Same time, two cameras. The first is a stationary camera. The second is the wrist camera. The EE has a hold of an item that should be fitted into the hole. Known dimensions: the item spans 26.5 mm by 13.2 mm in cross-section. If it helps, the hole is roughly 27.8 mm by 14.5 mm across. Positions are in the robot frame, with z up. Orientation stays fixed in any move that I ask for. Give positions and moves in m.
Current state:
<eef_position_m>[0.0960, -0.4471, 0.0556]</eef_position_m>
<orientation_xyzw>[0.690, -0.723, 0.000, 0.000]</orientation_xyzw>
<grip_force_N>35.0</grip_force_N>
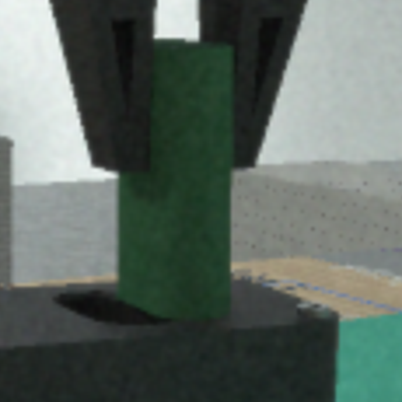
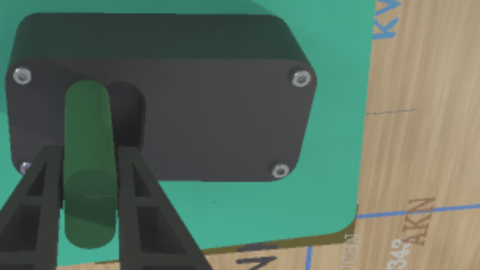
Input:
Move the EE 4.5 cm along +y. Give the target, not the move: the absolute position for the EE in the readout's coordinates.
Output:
[0.0960, -0.4021, 0.0556]
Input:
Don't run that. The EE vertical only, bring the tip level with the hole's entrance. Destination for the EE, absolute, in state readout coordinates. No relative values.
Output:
[0.0960, -0.4471, 0.0552]
